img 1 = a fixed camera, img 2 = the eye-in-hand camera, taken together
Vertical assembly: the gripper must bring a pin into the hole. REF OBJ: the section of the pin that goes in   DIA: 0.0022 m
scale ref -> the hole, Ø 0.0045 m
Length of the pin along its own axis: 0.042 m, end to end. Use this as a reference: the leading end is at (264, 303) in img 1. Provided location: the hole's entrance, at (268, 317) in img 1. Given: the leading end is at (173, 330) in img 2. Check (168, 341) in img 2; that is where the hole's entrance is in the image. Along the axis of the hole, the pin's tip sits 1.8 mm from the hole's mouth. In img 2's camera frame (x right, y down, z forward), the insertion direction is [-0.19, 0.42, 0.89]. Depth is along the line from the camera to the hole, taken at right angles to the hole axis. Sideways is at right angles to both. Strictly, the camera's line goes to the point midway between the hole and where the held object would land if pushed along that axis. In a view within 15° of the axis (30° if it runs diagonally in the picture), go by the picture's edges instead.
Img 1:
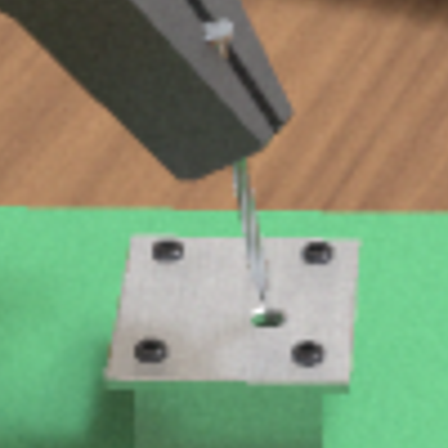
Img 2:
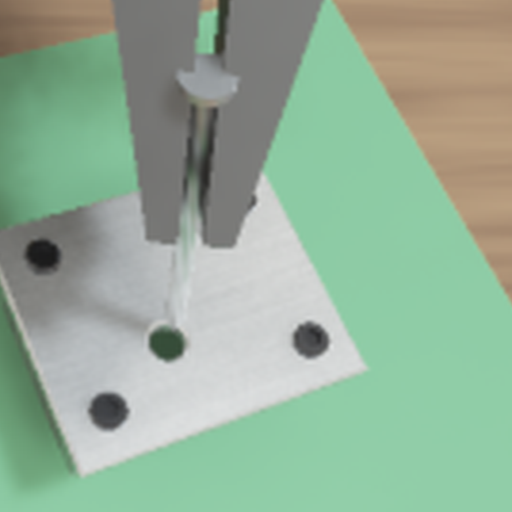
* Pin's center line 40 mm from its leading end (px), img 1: (216, 42)
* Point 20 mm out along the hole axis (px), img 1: (266, 180)
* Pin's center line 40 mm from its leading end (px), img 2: (205, 92)
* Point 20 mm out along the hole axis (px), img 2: (209, 261)
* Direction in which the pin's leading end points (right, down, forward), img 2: [-0.05, 0.51, 0.86]
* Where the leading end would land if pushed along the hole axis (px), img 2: (169, 336)
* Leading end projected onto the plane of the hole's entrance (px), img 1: (265, 315)

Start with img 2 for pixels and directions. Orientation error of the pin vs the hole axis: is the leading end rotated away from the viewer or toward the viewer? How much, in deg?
Toward, 1 degree

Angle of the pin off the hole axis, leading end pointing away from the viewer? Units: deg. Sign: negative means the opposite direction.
-1

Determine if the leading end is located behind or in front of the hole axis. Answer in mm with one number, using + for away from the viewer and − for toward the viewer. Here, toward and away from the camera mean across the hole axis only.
+0.6

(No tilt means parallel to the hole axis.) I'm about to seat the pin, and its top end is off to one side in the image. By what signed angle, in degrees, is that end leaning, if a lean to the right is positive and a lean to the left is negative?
-9°

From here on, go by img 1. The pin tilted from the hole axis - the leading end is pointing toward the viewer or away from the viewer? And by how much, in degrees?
Away, 5 degrees

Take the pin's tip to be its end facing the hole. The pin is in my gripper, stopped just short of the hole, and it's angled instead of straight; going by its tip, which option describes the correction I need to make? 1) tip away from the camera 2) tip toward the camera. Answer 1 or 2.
2
